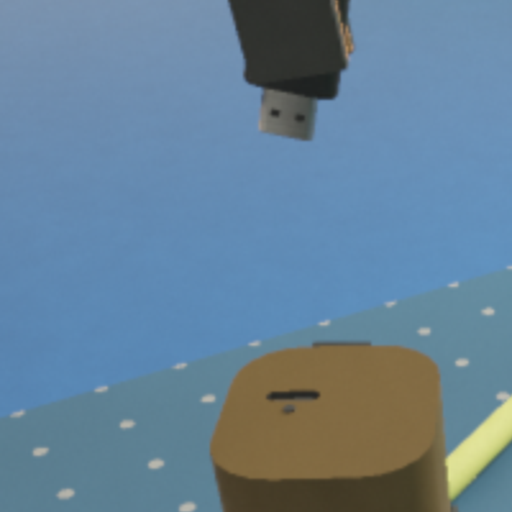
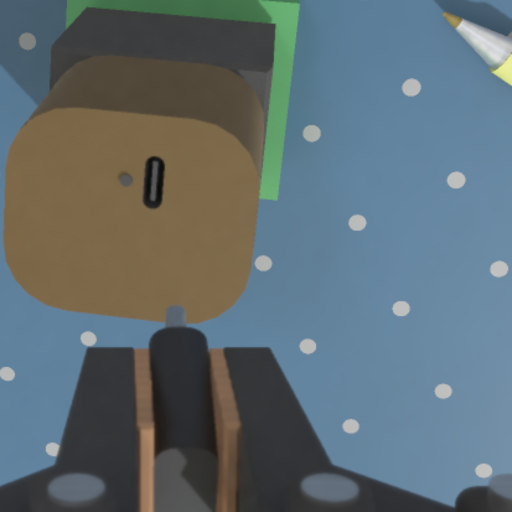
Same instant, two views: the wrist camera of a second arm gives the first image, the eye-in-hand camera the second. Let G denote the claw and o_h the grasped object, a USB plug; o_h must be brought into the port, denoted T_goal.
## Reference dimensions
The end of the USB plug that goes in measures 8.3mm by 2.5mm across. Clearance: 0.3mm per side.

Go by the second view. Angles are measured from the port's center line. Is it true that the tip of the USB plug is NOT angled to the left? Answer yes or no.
no
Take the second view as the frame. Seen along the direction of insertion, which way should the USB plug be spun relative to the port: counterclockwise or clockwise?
It should be spun clockwise.
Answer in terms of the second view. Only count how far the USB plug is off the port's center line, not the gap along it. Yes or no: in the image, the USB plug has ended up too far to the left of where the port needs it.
No
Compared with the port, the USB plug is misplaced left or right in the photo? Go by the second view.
Right
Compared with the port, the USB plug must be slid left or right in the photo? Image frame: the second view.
Left
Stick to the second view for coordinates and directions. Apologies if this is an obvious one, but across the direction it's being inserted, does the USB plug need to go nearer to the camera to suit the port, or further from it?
nearer
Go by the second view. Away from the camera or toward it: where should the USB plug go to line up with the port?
Toward it
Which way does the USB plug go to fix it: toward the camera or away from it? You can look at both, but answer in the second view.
Toward the camera, 2.1 mm.
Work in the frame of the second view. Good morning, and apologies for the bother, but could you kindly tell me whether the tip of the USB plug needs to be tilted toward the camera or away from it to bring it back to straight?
Away
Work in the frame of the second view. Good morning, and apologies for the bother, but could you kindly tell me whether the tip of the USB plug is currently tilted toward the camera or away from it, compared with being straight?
Toward
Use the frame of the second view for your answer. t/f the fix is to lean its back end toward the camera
true
